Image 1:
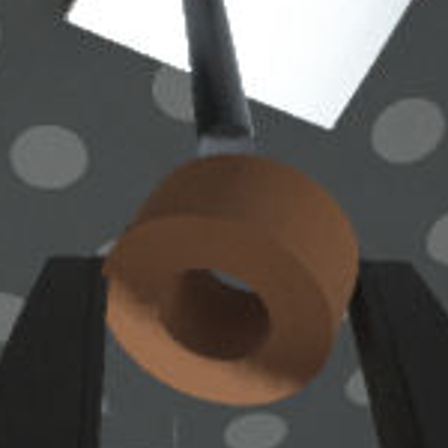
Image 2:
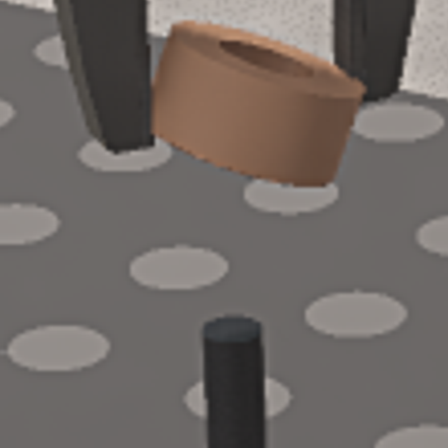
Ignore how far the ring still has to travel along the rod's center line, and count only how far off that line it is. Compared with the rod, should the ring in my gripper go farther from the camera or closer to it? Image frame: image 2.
It should go farther from the camera.
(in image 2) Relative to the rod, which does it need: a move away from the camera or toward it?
away
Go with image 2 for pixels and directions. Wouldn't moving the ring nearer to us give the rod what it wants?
No
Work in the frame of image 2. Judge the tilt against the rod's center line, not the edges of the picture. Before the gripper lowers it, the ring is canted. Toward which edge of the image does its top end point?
Right
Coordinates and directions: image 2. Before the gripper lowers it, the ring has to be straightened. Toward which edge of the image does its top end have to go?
Left
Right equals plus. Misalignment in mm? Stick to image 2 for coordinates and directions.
2 mm
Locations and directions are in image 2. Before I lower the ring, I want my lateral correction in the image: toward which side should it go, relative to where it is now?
The left.
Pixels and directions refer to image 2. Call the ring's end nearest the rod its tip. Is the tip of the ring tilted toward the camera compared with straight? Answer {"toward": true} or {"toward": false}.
{"toward": true}
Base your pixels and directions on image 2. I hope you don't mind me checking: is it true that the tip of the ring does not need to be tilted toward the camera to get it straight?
Yes
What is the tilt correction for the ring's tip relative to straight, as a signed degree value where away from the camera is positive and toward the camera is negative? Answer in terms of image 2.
+10°
